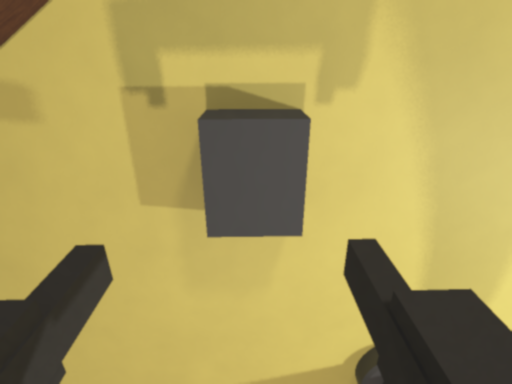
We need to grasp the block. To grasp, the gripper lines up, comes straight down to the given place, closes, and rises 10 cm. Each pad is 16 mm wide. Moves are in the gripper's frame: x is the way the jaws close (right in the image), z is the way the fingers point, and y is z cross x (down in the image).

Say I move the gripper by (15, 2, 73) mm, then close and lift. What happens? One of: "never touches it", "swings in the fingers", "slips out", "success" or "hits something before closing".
never touches it

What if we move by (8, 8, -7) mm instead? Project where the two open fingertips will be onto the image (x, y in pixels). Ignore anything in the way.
(127, 288) and (367, 282)

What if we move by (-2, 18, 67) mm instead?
(161, 217) and (307, 214)

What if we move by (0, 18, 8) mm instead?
(127, 283) and (334, 278)

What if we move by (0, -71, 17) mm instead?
(85, 55) and (353, 51)

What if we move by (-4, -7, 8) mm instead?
(106, 234) and (331, 229)

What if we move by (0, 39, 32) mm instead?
(151, 282) and (319, 278)

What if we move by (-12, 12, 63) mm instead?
(139, 211) and (290, 208)
